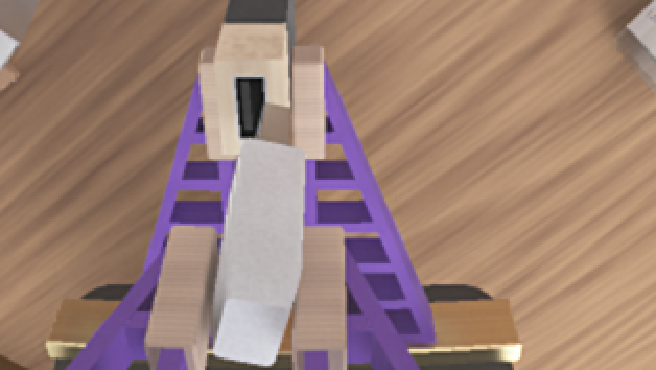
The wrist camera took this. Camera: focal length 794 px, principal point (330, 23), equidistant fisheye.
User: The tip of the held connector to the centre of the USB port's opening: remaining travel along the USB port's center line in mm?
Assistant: 3.4 mm
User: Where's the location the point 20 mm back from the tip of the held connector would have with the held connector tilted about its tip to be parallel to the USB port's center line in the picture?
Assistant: (262, 211)
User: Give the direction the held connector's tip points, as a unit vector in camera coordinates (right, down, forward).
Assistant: [0.00, -0.45, 0.89]
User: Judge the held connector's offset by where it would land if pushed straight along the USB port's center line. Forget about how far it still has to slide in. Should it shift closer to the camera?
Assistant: Yes
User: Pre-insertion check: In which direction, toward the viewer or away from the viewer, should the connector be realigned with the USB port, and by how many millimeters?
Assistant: Toward the viewer, 2.1 mm
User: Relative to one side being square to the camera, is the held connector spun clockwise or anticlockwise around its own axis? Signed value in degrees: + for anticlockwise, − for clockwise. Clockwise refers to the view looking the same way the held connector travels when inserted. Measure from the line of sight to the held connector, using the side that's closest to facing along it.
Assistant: -7
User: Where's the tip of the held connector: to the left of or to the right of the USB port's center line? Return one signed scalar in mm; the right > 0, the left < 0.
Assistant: 3.7
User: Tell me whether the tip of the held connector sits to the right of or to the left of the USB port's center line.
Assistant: Right
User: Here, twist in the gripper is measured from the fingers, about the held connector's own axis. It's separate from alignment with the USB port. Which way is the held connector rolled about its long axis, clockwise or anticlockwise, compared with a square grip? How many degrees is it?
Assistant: 15 degrees clockwise
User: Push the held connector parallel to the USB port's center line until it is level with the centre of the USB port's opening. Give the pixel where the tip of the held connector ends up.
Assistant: (271, 122)
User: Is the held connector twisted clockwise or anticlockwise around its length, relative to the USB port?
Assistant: Clockwise
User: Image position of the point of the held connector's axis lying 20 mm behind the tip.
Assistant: (262, 211)
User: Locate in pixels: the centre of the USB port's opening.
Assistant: (251, 108)
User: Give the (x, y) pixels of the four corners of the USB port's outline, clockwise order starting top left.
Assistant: (234, 77), (263, 77), (267, 139), (239, 139)
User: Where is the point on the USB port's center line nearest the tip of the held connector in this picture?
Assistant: (249, 120)
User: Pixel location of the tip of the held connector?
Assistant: (270, 133)
